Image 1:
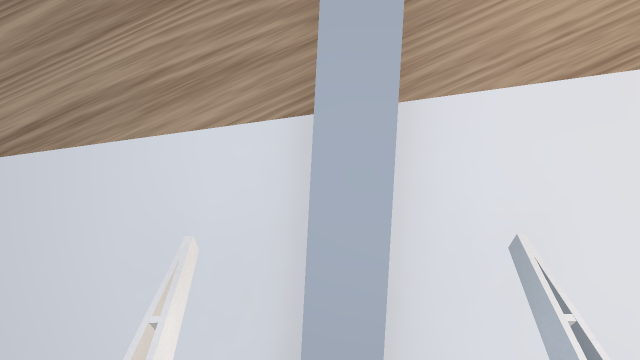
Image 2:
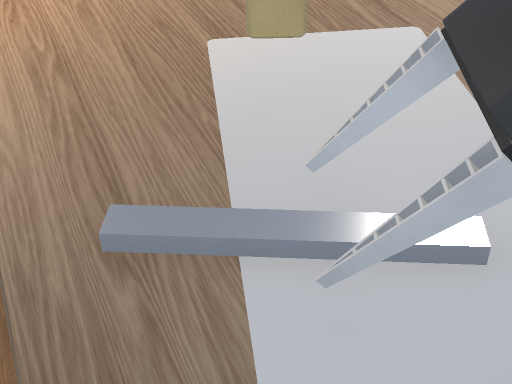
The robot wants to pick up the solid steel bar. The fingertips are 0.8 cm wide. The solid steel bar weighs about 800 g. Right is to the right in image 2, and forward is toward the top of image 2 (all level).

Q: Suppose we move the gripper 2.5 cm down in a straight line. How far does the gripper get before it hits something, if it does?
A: About 1.6 cm
